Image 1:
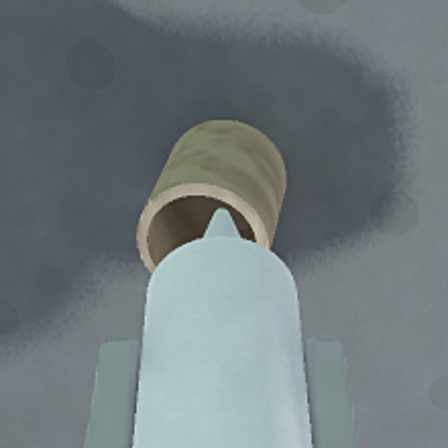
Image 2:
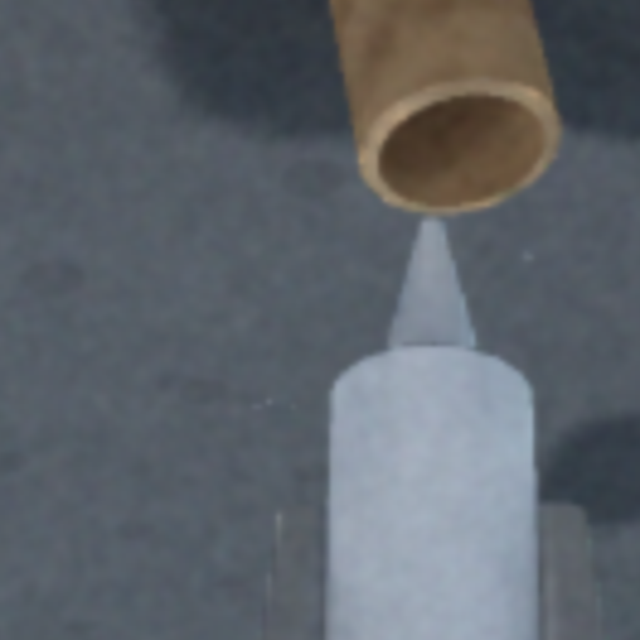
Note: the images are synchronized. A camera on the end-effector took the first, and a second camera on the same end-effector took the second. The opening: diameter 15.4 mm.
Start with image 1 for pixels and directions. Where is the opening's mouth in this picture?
(201, 246)

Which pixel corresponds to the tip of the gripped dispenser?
(221, 215)

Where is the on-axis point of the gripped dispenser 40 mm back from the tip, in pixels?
(222, 420)

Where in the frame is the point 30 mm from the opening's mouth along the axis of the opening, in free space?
(155, 375)

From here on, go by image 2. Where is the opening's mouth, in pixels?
(461, 153)

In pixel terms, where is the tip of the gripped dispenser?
(431, 224)

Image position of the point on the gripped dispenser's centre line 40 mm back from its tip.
(432, 621)

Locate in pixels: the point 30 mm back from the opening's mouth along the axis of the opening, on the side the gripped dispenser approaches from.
(525, 449)

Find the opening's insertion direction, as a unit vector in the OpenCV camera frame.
[-0.17, -0.92, 0.35]

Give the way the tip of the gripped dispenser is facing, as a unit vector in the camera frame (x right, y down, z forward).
[-0.01, -0.92, 0.40]

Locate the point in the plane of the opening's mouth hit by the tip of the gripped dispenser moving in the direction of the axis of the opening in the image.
(426, 201)

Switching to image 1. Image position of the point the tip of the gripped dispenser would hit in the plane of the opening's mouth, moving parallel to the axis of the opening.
(225, 206)

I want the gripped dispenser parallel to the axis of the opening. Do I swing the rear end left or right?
Left

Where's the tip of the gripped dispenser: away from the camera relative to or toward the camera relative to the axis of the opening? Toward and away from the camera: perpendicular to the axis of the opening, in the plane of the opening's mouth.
Toward

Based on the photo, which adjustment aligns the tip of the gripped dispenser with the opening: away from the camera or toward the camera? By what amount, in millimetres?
Away, 7 mm
